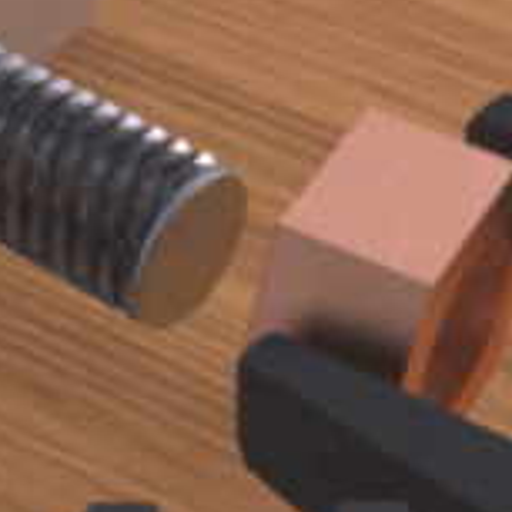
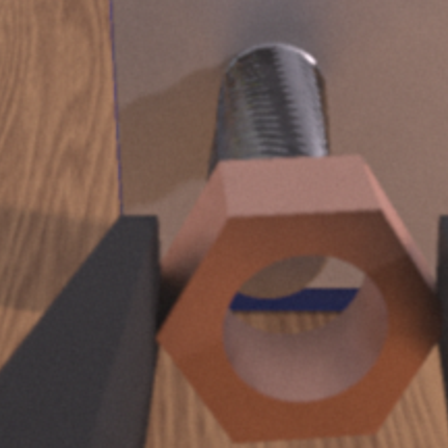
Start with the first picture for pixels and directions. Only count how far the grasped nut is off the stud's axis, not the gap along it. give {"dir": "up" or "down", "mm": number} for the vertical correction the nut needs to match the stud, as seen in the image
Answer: {"dir": "down", "mm": 4.5}
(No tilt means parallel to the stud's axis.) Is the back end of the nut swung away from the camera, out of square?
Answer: Yes
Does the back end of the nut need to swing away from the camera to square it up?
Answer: No
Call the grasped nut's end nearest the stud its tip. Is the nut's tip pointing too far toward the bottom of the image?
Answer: Yes
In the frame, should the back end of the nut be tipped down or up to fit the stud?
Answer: down
